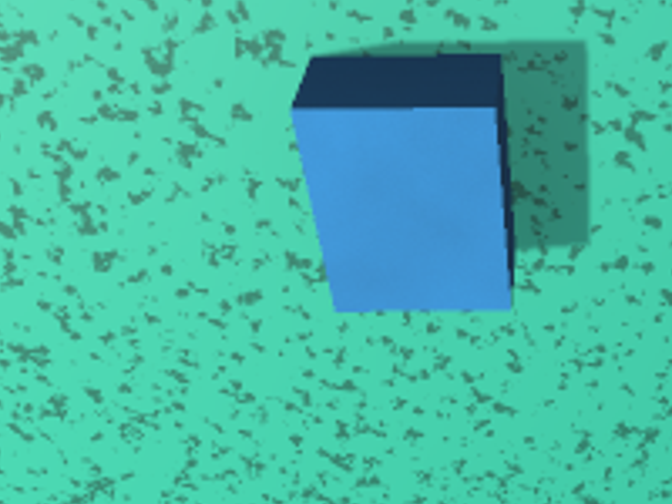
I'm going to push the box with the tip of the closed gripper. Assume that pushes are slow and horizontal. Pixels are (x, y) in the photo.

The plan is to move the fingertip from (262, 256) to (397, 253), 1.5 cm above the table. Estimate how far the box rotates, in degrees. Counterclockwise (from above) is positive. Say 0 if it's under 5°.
23

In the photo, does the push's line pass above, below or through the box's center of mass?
Below it

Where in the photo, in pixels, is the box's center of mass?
(415, 187)
